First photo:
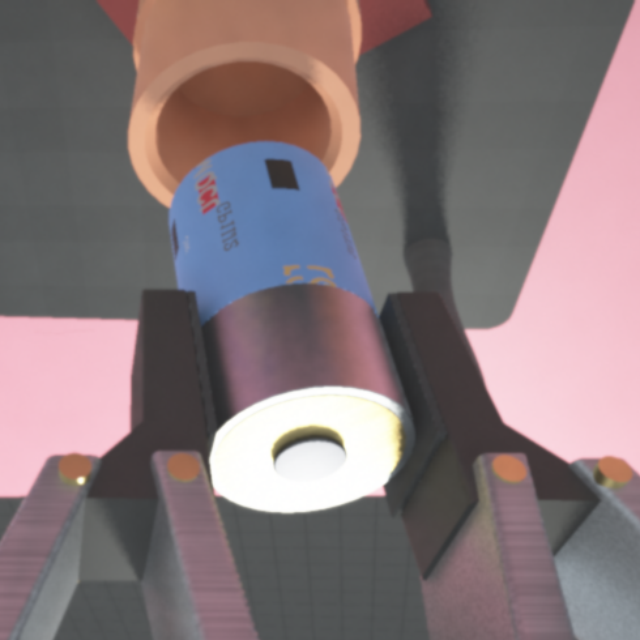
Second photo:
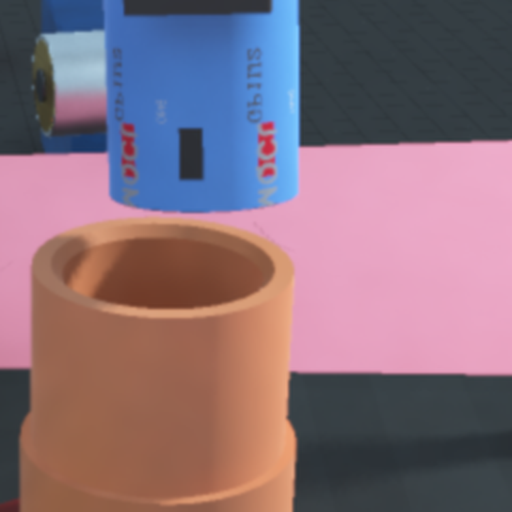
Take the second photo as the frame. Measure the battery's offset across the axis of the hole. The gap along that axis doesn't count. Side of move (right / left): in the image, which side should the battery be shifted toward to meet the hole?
Left
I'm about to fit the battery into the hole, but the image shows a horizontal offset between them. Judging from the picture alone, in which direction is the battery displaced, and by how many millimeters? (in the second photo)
Right, 6.8 mm.
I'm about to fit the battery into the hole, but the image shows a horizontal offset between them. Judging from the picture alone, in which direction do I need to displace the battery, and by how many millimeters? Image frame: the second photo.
Left, 6.8 mm.
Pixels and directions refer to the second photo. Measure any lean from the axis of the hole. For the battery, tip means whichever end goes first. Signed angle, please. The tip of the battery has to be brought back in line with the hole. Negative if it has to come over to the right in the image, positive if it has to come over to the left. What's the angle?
3°
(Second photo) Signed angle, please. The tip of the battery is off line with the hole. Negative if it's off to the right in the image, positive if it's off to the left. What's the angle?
-3°
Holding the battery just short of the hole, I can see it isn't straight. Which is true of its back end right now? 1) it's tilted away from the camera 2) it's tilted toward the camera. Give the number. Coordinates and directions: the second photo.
1
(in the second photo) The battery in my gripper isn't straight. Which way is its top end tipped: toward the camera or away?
Away from the camera.
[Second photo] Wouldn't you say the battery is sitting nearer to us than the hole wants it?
No
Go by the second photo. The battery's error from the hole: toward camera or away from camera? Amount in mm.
Away from camera, 2.8 mm.
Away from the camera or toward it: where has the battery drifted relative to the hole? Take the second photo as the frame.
Away from it
